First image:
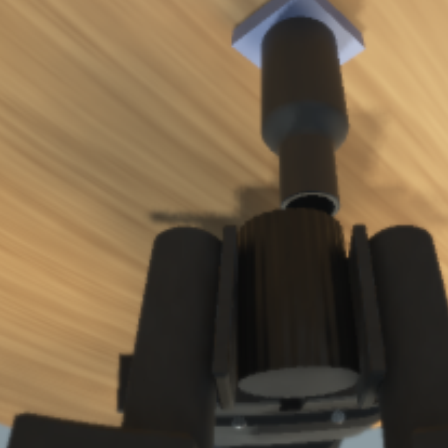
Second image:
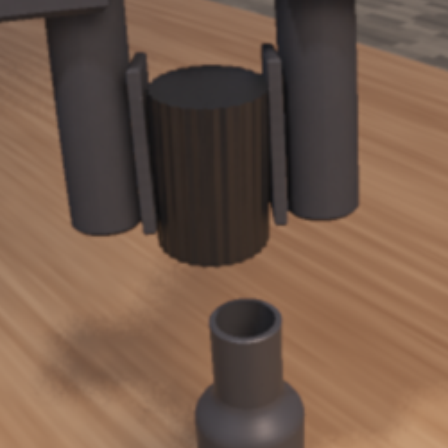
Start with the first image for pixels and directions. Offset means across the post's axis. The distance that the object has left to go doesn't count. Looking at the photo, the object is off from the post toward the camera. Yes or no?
Yes

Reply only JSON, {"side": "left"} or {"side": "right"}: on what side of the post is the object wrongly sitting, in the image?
{"side": "left"}
